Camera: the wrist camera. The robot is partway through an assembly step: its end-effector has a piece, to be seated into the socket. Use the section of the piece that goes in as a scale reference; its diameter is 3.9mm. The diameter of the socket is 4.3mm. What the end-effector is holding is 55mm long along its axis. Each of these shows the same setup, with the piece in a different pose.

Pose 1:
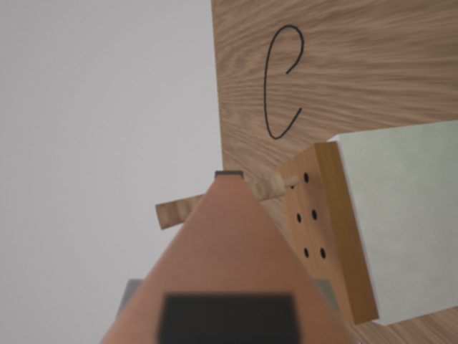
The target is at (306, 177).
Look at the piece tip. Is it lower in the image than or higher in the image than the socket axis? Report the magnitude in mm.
0 mm
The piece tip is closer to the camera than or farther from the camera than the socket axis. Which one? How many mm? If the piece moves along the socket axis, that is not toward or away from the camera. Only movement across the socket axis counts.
0 mm
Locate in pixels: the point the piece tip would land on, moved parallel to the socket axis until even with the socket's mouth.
(306, 178)

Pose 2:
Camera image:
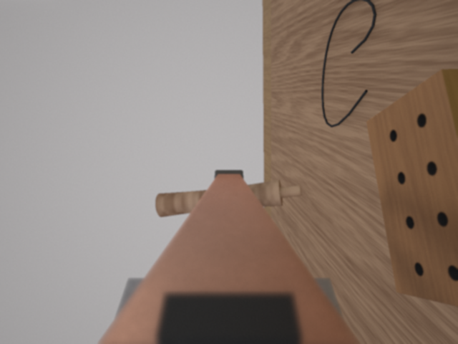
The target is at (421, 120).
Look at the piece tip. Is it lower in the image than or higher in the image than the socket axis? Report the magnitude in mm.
lower, 20 mm
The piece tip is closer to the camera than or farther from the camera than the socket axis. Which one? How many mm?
farther, 25 mm
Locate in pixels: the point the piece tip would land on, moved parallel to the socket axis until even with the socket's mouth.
(379, 184)

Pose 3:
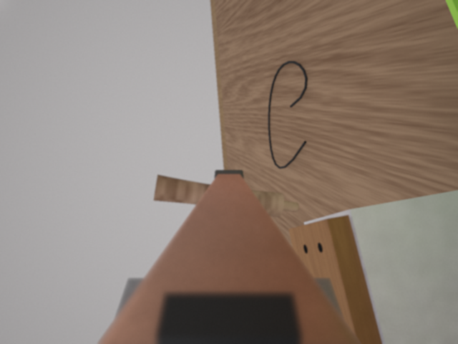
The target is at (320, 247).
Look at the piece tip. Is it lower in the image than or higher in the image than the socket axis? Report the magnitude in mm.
higher, 17 mm
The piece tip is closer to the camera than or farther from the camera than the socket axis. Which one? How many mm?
closer, 10 mm
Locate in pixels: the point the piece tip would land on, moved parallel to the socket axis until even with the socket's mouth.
(321, 203)

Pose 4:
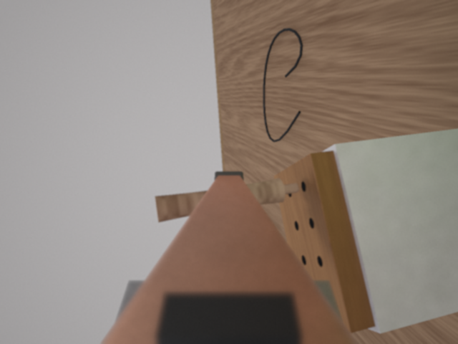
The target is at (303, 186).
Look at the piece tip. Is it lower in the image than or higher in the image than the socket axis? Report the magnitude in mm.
0 mm
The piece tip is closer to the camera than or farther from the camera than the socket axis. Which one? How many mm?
0 mm
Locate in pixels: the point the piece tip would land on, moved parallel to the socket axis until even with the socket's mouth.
(303, 186)

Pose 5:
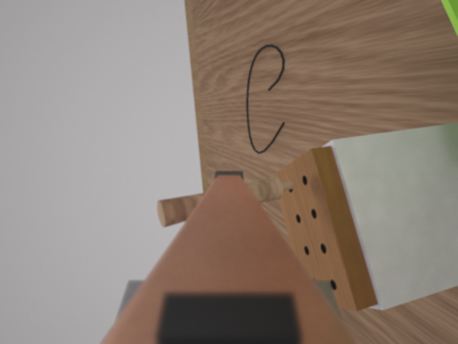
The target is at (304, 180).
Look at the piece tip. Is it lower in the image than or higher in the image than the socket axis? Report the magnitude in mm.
lower, 1 mm
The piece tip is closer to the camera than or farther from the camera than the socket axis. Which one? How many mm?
closer, 4 mm
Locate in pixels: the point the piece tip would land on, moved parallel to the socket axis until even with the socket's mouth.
(309, 181)

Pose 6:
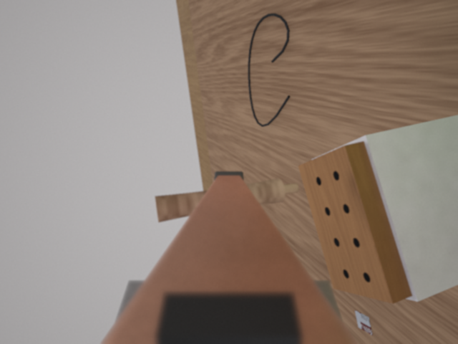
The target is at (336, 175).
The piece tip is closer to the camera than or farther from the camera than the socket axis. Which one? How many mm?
closer, 6 mm
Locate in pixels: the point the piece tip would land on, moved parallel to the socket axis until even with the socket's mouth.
(344, 175)

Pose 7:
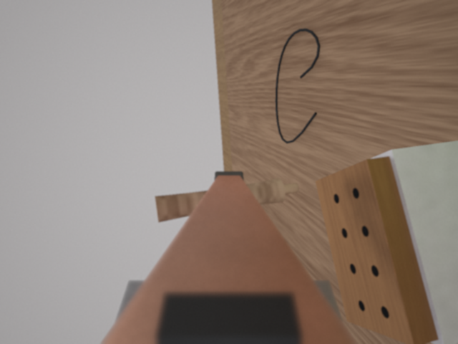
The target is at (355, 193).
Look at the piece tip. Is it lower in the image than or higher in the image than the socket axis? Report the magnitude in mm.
higher, 6 mm
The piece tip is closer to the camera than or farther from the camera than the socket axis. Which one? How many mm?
farther, 8 mm
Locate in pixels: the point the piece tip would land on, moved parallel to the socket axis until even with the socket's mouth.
(341, 180)

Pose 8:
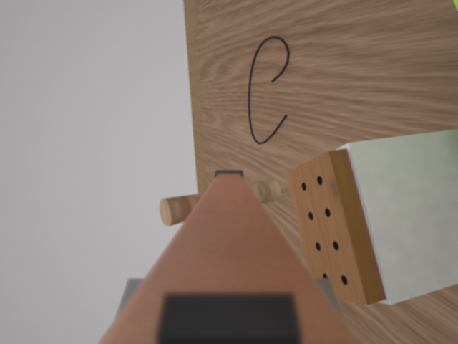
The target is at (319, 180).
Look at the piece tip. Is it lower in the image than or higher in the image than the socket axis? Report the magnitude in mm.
0 mm
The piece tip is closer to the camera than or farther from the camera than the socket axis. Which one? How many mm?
closer, 4 mm
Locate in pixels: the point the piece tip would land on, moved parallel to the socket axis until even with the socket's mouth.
(324, 180)
